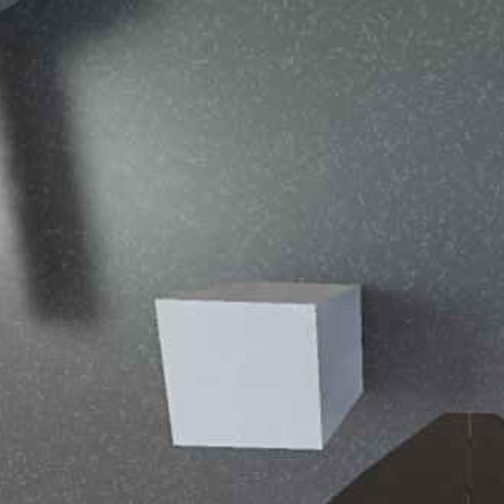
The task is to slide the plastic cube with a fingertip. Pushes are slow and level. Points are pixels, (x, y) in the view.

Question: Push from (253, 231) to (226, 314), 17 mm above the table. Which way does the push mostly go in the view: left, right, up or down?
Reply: down

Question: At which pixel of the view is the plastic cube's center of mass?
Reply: (279, 354)

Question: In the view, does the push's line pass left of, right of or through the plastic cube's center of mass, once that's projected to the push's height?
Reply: Left of it

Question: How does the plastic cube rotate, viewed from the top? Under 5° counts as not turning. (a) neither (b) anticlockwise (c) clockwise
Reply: b
